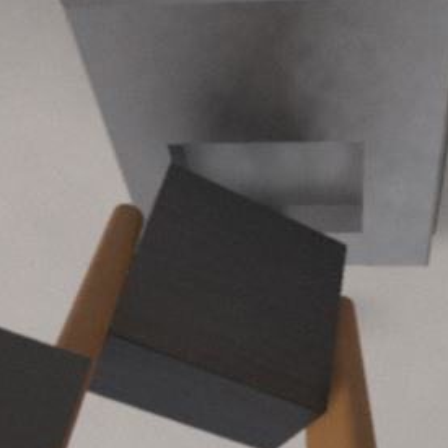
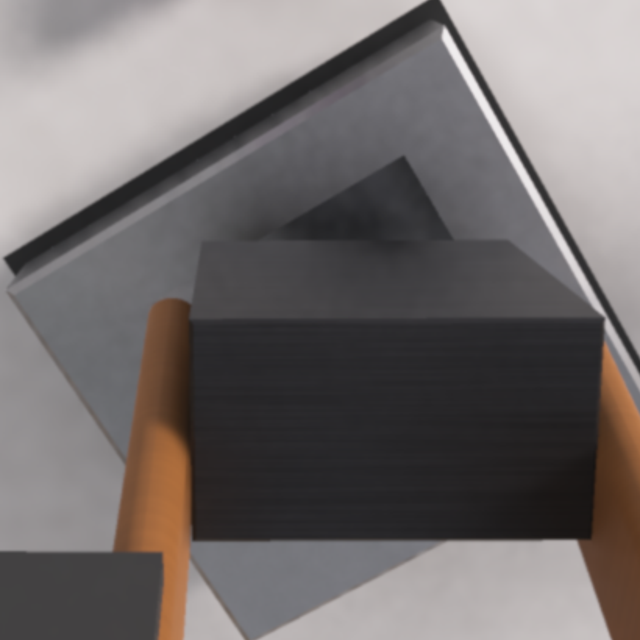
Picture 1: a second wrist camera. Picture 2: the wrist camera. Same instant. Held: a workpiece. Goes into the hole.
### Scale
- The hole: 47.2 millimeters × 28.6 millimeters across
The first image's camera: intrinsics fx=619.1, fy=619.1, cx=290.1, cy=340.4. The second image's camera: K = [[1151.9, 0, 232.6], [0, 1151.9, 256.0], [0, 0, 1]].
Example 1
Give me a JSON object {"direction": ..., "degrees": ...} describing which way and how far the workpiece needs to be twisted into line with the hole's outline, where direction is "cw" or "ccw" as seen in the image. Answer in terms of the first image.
{"direction": "ccw", "degrees": 31}

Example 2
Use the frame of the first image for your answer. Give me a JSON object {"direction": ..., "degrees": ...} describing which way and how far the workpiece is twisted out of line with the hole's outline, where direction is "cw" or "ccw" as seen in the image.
{"direction": "cw", "degrees": 31}

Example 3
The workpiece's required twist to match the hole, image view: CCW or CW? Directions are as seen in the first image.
CCW

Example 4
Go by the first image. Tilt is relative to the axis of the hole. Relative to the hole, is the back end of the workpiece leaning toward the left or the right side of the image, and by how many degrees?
Toward the left side, 3 degrees

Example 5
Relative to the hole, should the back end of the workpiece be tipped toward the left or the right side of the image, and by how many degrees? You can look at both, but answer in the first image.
Toward the right side, 3 degrees

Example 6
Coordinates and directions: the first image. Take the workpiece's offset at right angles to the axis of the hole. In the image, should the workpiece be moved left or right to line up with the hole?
Right

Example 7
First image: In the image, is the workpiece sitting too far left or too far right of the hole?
Left

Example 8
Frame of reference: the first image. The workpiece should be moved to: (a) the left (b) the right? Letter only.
b

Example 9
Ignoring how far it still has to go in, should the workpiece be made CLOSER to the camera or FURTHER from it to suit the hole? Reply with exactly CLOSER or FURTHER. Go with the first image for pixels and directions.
CLOSER

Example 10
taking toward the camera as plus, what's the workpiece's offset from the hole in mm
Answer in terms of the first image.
-1.1 mm

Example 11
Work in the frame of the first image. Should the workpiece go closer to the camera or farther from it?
Closer

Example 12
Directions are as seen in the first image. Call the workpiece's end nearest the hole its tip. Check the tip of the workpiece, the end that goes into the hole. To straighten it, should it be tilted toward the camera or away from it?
Away from it
